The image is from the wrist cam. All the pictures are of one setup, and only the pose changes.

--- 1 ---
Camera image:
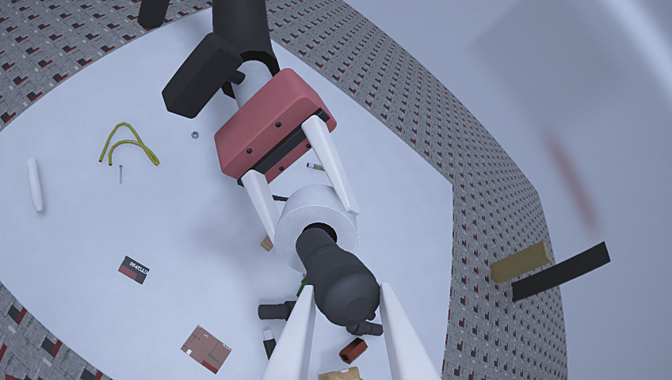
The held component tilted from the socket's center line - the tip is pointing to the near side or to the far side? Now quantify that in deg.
far side, 11°

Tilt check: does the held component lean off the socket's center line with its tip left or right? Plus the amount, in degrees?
left, 19°

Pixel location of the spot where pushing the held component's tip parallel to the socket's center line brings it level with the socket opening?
x=313, y=238

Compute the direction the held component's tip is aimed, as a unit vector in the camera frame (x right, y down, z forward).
[-0.34, -0.23, 0.91]

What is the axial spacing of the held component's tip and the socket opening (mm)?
6.2 mm

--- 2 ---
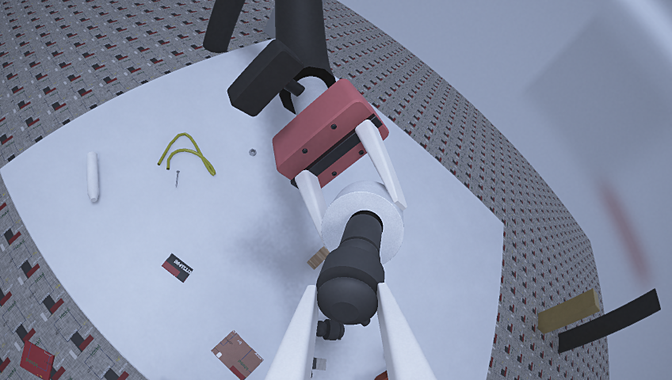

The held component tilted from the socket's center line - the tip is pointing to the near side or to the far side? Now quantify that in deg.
near side, 8°

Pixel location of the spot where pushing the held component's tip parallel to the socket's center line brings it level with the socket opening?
x=365, y=224

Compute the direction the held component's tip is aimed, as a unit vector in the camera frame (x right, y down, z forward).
[0.19, -0.38, 0.90]

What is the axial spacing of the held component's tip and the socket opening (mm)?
9.2 mm

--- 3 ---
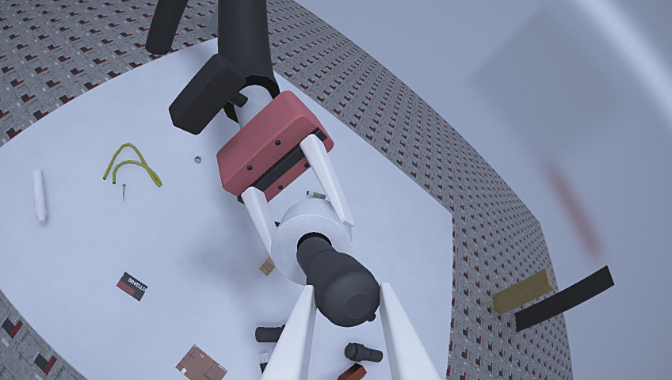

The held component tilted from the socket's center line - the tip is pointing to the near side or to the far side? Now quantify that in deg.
far side, 12°

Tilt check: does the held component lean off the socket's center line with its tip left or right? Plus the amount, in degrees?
left, 18°

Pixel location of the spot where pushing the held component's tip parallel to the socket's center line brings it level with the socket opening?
x=314, y=248

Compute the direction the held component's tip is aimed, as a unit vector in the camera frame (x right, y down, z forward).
[-0.33, -0.12, 0.93]

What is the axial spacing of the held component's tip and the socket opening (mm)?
8.2 mm

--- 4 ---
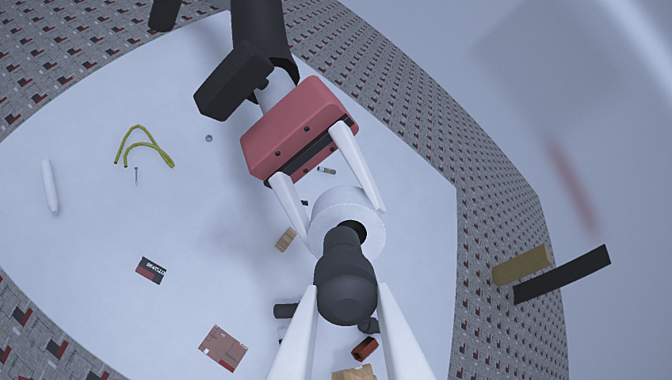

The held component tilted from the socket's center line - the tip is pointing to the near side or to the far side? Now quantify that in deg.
far side, 8°

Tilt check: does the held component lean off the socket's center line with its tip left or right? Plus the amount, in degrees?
left, 2°

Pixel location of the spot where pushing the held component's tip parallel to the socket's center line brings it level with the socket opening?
x=341, y=229

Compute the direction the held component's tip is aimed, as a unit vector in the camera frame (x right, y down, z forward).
[-0.02, -0.25, 0.97]

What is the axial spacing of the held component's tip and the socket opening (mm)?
16.8 mm

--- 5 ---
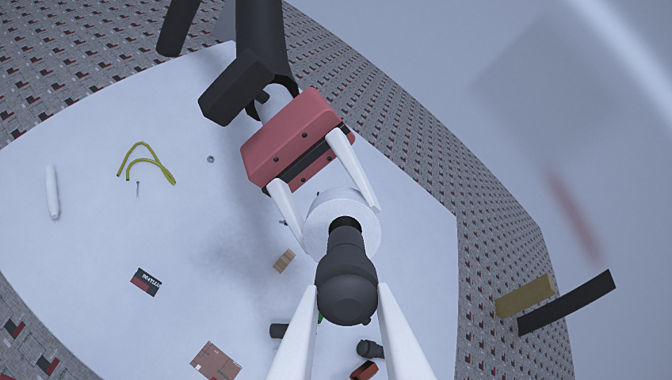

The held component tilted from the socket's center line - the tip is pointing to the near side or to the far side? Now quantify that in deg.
0°

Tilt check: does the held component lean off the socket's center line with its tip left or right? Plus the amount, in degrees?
0°

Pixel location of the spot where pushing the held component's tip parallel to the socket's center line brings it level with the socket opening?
x=345, y=231

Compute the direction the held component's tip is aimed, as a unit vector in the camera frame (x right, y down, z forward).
[0.02, -0.25, 0.97]

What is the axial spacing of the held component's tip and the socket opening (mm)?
17.6 mm

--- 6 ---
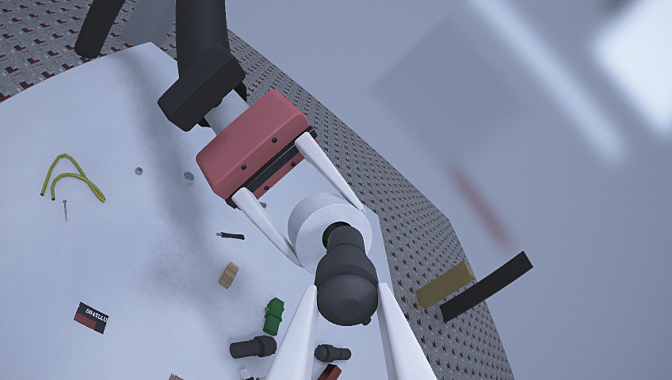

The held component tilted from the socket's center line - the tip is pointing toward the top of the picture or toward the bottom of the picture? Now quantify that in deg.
up, 1°

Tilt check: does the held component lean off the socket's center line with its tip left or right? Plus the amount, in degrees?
right, 19°

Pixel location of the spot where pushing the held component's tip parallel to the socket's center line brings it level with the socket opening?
x=338, y=233

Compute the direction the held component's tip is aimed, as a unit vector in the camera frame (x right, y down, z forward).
[0.02, -0.25, 0.97]

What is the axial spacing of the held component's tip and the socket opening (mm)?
13.9 mm

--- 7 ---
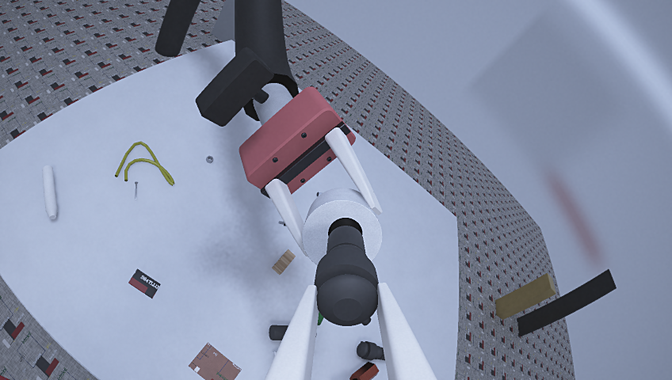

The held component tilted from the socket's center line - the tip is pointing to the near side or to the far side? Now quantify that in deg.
0°

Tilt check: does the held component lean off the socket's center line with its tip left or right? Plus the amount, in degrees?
0°

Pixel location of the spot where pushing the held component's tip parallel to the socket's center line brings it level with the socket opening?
x=345, y=233

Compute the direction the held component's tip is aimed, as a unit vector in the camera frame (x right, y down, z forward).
[0.02, -0.25, 0.97]

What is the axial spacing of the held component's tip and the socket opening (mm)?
13.3 mm

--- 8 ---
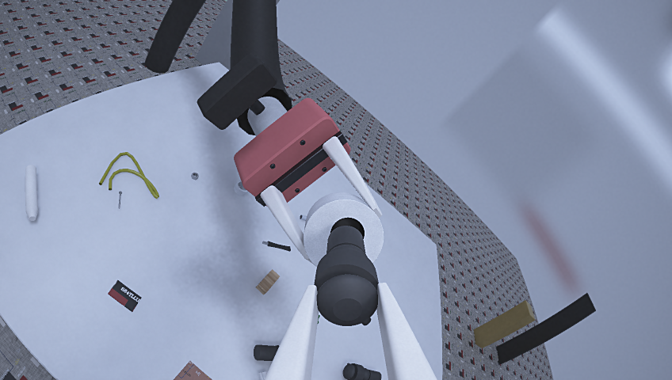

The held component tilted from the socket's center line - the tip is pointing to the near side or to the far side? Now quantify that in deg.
near side, 5°

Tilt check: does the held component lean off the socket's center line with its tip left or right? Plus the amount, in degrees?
right, 6°

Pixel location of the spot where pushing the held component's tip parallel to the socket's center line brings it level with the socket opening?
x=343, y=236

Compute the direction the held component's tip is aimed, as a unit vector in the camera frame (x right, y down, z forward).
[0.02, -0.25, 0.97]

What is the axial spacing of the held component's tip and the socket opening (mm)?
12.5 mm
